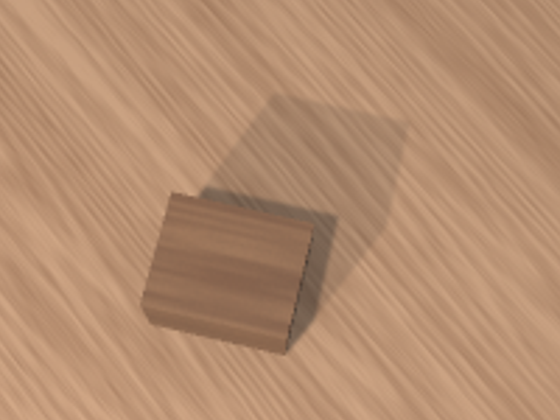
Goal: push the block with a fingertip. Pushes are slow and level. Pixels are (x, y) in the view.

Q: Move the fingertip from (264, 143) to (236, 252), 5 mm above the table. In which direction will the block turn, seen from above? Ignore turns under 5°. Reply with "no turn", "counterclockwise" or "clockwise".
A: no turn
